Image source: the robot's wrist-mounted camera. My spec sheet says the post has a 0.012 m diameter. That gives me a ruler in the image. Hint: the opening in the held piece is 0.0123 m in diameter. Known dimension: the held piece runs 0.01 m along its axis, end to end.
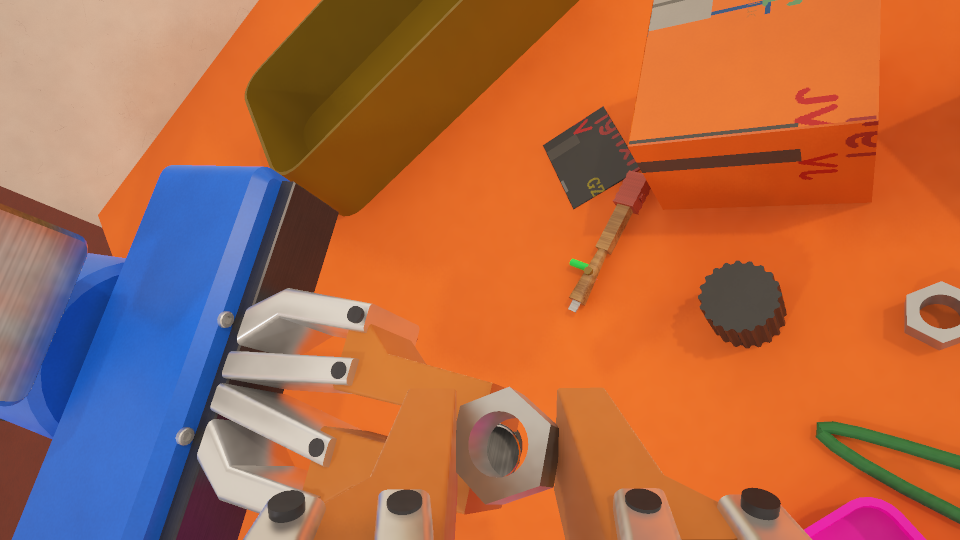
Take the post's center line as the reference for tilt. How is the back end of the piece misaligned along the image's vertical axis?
Tilted up
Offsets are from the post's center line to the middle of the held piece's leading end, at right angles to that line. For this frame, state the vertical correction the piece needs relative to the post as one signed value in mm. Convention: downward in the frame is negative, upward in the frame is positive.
-0.9 mm
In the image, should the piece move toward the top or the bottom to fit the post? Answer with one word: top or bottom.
bottom
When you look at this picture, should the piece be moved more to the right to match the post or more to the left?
left
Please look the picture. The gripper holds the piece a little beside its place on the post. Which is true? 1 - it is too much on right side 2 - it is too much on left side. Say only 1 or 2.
1
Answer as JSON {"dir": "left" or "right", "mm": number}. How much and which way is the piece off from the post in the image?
{"dir": "right", "mm": 4.4}
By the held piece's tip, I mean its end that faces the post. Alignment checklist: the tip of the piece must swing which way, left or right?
left
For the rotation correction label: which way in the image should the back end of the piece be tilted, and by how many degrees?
Right, 19°
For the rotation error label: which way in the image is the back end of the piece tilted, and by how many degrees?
Left, 19°
